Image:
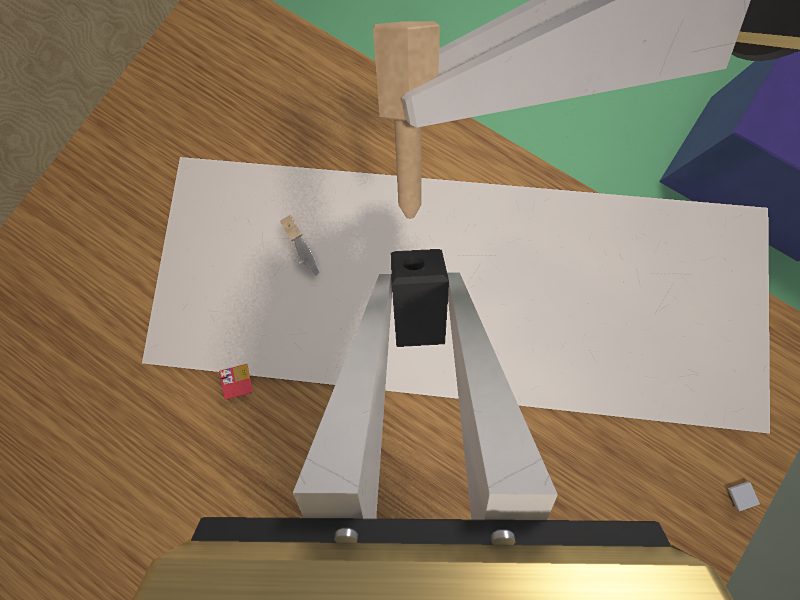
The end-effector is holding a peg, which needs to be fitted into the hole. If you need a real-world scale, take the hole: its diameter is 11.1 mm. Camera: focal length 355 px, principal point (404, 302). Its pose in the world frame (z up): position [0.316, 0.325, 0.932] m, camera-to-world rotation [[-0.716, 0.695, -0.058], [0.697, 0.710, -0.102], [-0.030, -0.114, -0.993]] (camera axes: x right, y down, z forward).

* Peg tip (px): (410, 216)
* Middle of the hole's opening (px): (413, 263)
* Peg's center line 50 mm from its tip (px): (407, 95)
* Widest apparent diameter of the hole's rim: 22 px
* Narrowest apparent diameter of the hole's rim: 13 px
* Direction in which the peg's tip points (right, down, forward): [0.03, 0.74, 0.67]
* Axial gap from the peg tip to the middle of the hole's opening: 24.1 mm
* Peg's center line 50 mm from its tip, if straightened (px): (407, 95)
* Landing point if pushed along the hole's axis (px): (411, 259)

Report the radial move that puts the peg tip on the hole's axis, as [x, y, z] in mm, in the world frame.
[1.2, 2.9, 2.6]

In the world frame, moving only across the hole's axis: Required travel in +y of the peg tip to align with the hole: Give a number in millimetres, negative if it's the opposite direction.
2.9

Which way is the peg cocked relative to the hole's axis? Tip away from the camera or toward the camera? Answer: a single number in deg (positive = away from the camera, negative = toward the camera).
0

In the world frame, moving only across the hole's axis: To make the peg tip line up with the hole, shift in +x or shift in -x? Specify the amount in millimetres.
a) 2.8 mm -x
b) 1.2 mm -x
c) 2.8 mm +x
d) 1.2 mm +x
d

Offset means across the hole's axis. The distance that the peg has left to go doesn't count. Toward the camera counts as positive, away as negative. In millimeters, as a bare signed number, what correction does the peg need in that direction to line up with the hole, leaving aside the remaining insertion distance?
3.9

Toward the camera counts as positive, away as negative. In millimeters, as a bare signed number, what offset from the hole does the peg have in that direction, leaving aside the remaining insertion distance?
-3.9

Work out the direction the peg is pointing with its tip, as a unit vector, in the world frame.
[0.45, 0.48, -0.75]
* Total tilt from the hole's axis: 0°
